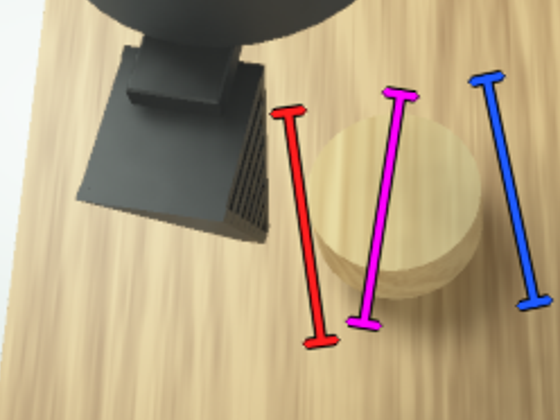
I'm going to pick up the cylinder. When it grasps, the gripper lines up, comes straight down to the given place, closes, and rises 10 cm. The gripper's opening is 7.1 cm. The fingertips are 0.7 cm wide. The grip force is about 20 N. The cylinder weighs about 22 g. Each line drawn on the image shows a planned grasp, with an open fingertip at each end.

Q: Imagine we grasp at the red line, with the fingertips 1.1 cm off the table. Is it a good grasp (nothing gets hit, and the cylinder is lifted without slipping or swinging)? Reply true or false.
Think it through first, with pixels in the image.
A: Open fingertips: (288, 112) and (321, 341)
Way in: clear.
The fingers overlap it by 0.9 cm from their tips.
They only catch its edge, so the first finger pushes it aside.
Answer: false
